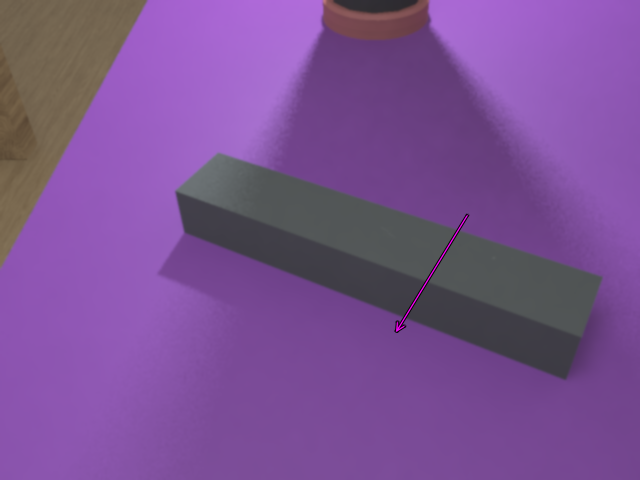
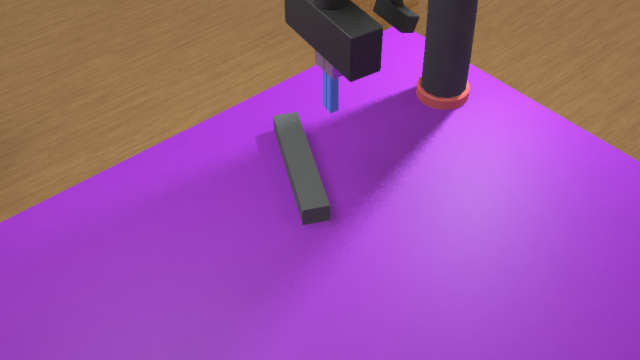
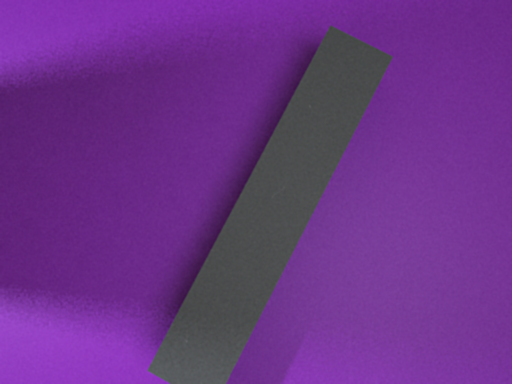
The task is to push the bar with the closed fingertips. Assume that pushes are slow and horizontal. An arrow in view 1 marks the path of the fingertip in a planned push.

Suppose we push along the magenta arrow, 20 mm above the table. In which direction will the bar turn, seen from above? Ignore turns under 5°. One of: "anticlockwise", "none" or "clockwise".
clockwise
